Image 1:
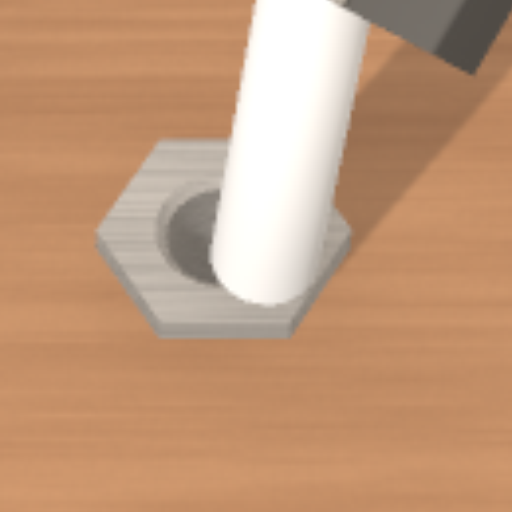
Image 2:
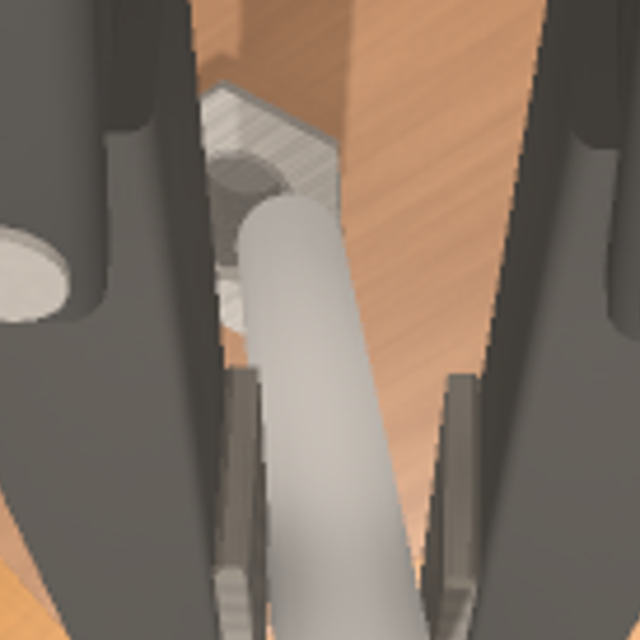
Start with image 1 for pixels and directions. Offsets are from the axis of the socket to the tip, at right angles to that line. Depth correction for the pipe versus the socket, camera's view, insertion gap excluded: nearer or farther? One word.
farther
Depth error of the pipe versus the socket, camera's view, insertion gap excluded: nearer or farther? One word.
nearer
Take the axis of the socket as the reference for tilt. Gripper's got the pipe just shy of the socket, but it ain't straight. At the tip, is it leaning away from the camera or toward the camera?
Away
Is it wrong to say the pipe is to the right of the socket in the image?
No
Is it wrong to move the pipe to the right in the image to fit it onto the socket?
Yes
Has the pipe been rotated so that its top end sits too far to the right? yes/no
yes
